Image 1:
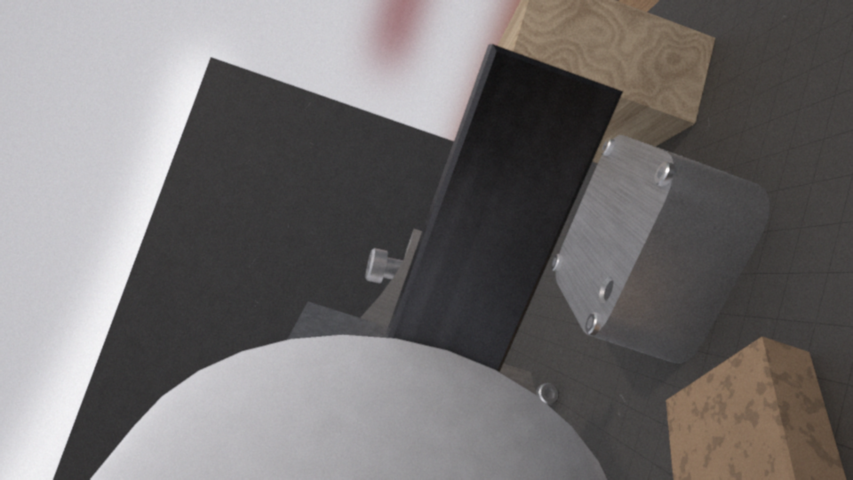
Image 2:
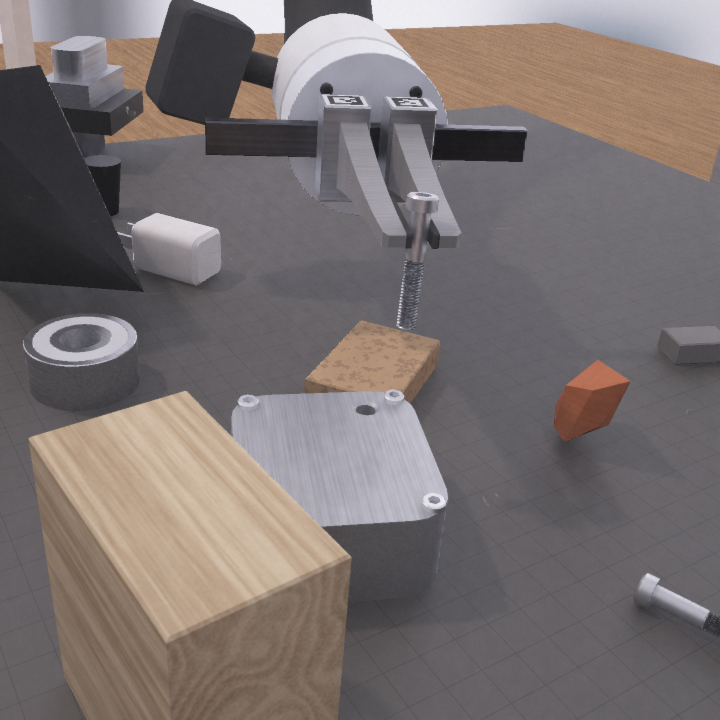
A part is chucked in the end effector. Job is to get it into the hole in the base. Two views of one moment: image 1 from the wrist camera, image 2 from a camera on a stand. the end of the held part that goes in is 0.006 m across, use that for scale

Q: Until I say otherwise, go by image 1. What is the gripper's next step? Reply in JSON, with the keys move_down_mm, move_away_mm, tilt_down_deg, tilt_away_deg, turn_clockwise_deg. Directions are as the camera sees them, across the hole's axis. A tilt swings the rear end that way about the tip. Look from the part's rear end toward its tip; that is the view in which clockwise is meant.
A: {"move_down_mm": -10.3, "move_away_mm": -2.2, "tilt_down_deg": -6, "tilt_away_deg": 6, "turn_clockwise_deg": 0}
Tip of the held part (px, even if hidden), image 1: (503, 292)
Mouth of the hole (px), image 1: (606, 289)
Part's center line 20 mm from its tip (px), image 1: (438, 278)
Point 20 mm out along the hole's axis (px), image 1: (542, 268)
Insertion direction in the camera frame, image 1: [0.95, 0.31, 0.08]
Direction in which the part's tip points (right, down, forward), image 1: [0.96, 0.22, 0.19]
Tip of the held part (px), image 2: (405, 326)
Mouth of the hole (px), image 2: (365, 407)
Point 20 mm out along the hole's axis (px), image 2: (370, 353)
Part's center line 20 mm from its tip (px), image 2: (414, 263)
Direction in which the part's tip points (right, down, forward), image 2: [-0.10, 0.92, 0.37]
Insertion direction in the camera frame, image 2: [-0.07, 0.86, 0.50]
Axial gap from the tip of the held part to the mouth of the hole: 28.4 mm
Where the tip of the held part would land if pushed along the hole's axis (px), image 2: (397, 404)
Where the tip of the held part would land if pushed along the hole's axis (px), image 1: (592, 321)
